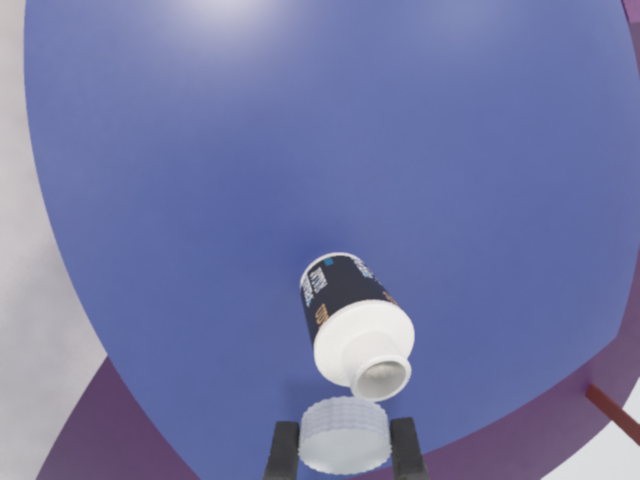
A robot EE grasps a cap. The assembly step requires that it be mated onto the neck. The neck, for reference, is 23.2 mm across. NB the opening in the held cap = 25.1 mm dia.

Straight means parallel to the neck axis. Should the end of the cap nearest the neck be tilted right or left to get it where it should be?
left
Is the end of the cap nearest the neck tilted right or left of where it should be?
right
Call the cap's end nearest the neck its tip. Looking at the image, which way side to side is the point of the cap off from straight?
Right
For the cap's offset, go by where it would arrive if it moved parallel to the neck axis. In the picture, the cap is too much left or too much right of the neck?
Too much left
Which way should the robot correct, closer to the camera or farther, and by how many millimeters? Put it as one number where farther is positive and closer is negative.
-2 mm
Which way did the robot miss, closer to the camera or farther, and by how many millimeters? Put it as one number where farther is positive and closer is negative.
+2 mm
